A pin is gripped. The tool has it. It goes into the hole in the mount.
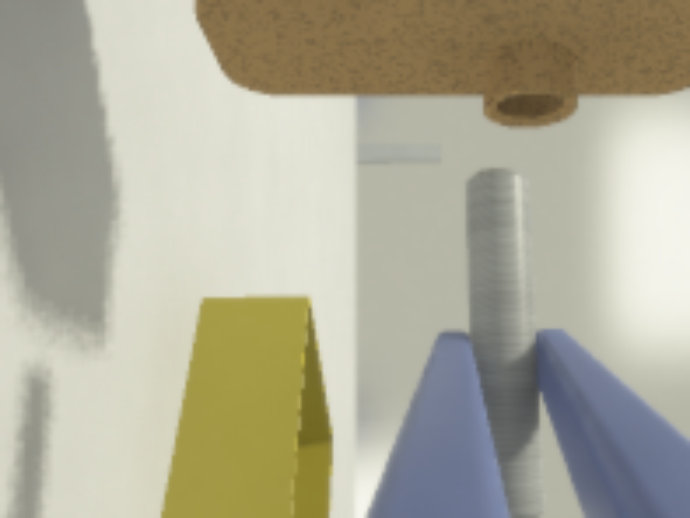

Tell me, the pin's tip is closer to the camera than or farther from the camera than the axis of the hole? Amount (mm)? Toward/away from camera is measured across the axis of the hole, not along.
8.2 mm closer
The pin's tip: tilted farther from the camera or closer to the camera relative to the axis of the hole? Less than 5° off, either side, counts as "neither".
neither
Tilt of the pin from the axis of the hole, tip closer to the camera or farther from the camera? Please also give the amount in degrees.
0.0°
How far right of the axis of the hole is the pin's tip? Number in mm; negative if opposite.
-7.1
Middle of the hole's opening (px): (530, 111)
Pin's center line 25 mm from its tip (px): (501, 308)
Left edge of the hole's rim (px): (497, 112)
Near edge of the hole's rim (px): (530, 97)
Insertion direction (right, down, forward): [-0.03, -0.98, 0.22]
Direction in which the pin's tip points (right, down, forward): [-0.03, -0.98, 0.22]
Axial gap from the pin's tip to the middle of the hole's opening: 15.9 mm
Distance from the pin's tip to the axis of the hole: 10.8 mm
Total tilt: 0.0°
